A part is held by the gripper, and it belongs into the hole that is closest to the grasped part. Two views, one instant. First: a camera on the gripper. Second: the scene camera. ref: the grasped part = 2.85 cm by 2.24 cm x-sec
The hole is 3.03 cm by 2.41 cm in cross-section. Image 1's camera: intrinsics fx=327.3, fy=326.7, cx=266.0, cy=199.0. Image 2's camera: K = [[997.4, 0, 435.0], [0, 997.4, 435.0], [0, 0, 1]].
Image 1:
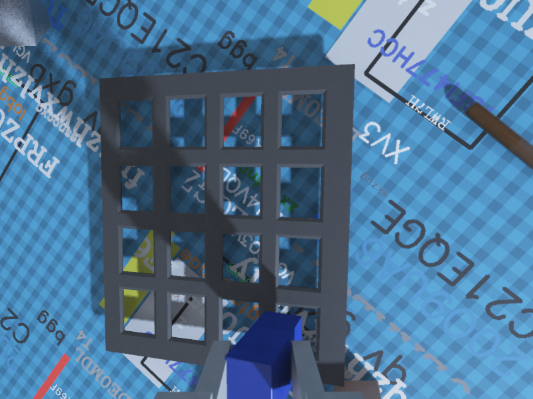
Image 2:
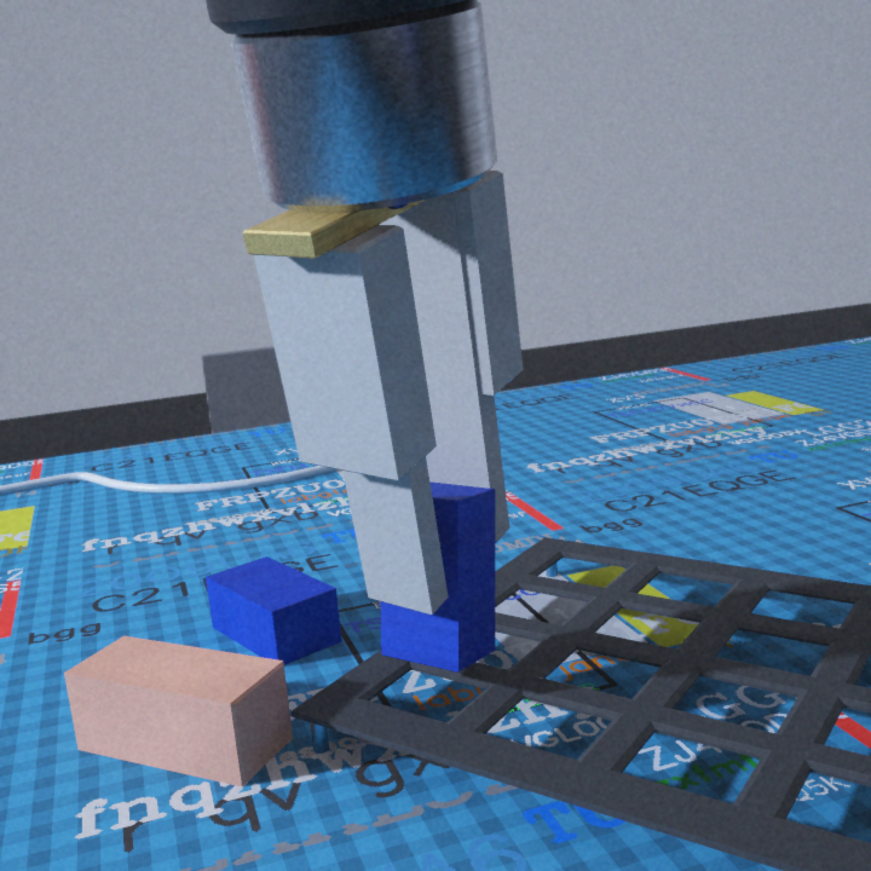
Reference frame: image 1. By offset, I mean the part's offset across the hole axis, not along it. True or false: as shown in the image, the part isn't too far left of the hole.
False
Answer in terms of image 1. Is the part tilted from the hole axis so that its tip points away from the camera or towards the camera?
towards
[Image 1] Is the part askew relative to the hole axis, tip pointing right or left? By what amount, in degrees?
7° right
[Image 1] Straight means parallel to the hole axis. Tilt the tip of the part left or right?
Left
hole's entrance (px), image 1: [296, 331]
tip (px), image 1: [283, 336]
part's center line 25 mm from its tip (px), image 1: [269, 359]
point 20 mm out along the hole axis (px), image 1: [292, 348]
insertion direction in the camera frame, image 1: [0.22, -0.07, 0.97]
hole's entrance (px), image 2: [427, 690]
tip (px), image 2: [438, 653]
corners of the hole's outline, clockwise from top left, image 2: [366, 697], [410, 664], [488, 683], [446, 719]
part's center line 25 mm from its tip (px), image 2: [438, 576]
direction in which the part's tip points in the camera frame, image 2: [0.01, 0.99, 0.13]
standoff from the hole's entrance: 10.0 mm
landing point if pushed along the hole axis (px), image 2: [441, 682]
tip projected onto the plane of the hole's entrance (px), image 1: [286, 328]
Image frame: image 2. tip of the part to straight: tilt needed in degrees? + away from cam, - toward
+6°
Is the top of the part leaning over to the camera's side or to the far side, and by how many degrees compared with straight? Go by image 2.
To the far side, 6 degrees.
